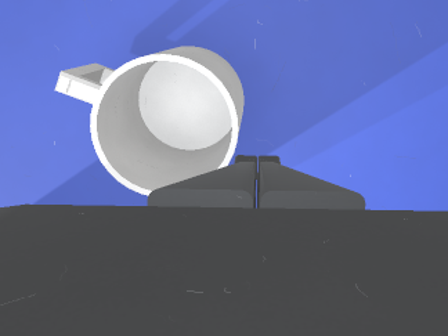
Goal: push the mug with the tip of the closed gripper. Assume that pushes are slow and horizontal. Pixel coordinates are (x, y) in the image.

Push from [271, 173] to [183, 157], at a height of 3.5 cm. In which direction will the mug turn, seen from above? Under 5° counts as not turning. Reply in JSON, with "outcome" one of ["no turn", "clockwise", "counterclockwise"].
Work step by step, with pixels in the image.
In the image, it goes mostly left.
The center of mass is at [172, 107].
The push's line passes below the center of mass.
Pushing left, below the center of mass, turns it clockwise.
Answer: {"outcome": "clockwise"}
